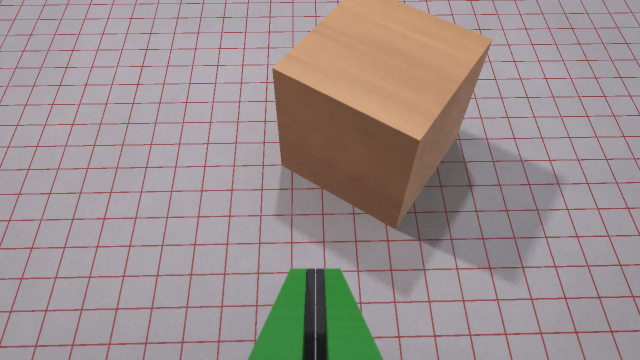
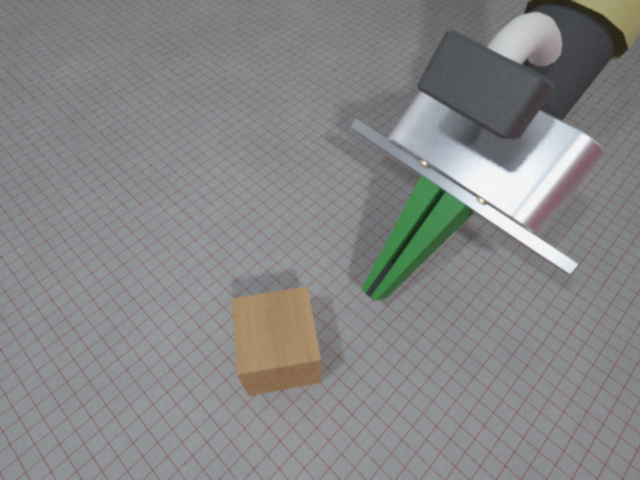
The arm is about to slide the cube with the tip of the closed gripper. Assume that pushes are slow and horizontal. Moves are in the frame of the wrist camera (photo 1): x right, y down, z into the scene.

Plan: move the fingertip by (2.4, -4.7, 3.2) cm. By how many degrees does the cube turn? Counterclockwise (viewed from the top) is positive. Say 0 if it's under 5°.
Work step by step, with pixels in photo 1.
The push goes from (315, 306) to (405, 104).
In photo 1, it goes mostly up.
The center of mass is at (377, 108).
The push's line passes right of the center of mass.
Pushing up, right of the center of mass, turns it counterclockwise.
Answer: 40

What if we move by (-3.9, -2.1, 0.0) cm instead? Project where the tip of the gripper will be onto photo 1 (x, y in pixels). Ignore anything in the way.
(128, 203)
